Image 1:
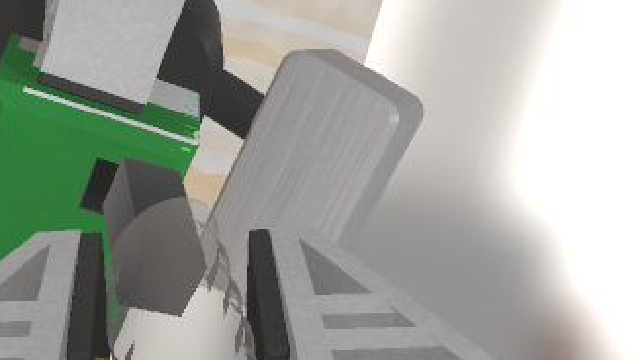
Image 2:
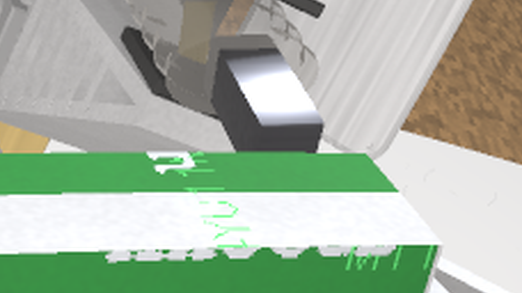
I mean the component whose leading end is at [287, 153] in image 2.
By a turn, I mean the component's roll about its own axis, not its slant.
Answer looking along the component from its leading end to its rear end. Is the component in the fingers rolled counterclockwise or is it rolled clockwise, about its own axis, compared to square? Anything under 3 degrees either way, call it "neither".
Counterclockwise
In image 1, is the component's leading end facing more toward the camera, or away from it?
Away
